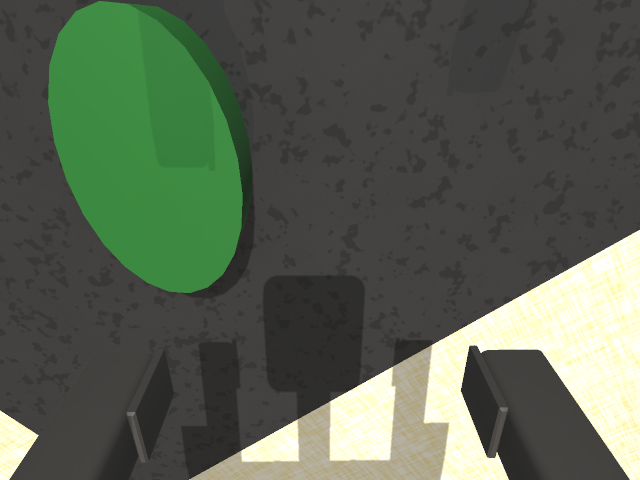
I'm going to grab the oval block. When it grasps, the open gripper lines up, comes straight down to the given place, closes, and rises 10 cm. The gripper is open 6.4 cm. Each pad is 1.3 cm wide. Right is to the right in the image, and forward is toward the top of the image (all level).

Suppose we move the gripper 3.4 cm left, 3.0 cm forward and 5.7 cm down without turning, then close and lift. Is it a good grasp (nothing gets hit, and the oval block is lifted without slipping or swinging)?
No

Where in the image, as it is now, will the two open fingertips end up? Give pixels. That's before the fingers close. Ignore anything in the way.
(98, 160) and (310, 158)

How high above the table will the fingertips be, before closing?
1.5 cm

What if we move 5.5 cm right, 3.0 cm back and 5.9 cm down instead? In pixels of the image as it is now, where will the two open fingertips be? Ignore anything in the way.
(379, 315) and (551, 313)

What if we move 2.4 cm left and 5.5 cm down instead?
(146, 251) and (340, 249)

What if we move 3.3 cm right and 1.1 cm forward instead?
(321, 328) and (630, 325)
